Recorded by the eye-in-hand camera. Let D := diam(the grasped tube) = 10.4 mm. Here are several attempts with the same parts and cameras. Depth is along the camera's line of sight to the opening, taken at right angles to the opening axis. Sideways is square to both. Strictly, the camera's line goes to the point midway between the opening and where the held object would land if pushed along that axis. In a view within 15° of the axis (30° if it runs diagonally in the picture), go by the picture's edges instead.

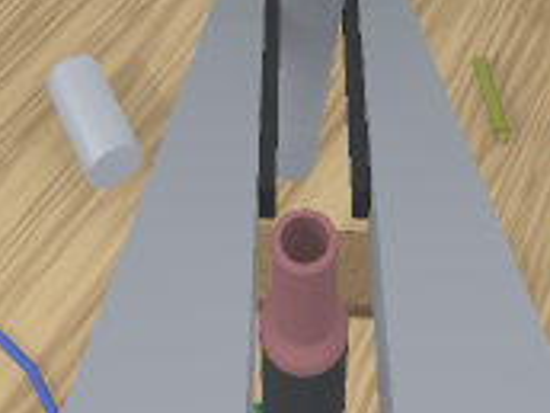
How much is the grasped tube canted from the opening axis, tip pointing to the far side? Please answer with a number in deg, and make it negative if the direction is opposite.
+15
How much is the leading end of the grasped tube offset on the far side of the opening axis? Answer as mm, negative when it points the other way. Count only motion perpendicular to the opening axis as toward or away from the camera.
+2.9

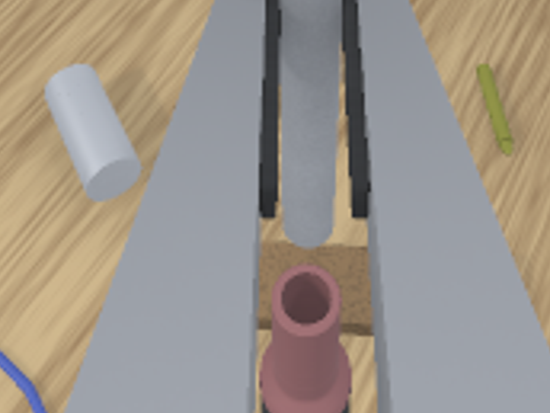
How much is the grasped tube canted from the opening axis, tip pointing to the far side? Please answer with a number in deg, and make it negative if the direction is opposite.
0
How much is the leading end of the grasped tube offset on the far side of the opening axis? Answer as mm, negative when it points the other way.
+0.2

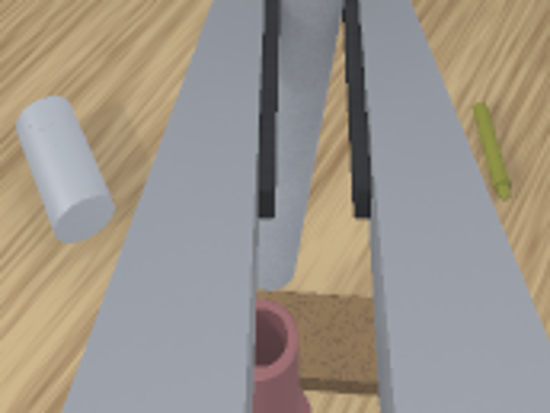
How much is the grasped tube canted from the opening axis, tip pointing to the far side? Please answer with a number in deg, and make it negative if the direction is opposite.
-6
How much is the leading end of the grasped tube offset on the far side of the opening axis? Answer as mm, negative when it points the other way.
+4.4

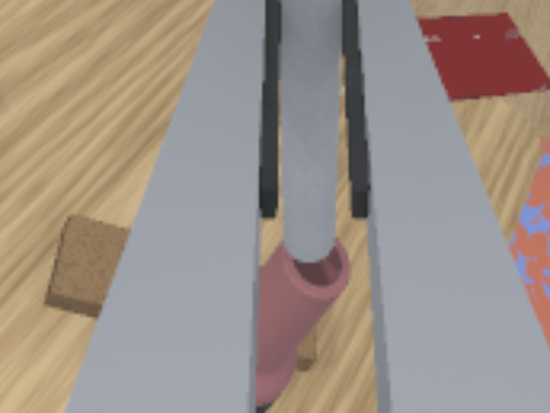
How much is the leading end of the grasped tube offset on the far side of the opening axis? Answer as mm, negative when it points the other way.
-2.8

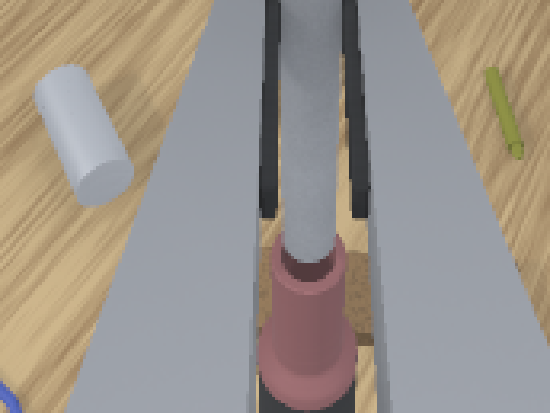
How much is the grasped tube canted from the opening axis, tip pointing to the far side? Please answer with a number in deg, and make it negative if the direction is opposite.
0
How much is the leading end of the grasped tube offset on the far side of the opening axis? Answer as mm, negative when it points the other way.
0.0

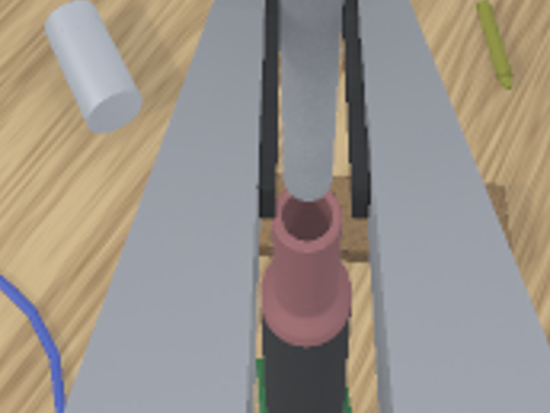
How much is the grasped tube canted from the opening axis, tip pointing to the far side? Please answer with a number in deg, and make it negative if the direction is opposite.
+6
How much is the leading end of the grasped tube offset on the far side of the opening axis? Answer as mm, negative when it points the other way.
+1.6

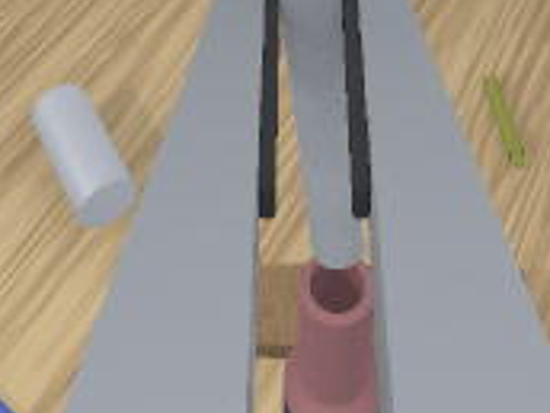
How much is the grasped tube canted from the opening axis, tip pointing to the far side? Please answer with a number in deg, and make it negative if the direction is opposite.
-1
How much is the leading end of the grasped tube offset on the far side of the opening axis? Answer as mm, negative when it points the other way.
+1.9

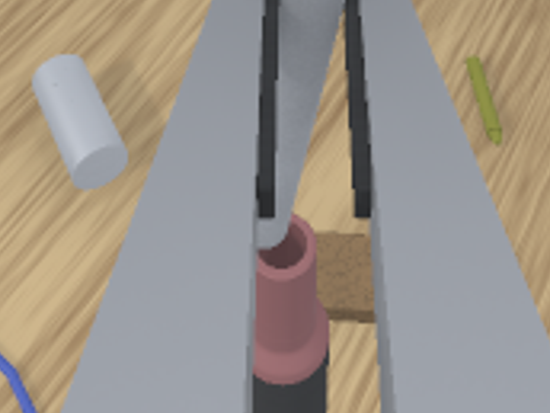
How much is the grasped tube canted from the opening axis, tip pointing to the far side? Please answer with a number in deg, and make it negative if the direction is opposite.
+1
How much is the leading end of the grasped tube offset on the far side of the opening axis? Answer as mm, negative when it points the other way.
-7.5
